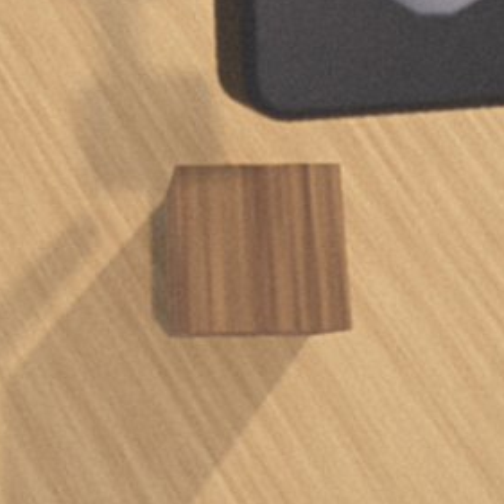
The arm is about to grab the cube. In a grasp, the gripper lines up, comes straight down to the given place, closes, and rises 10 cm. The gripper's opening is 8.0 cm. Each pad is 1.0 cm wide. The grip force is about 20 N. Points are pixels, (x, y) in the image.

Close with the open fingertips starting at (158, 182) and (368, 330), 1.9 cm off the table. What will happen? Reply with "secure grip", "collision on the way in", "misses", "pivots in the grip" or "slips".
secure grip
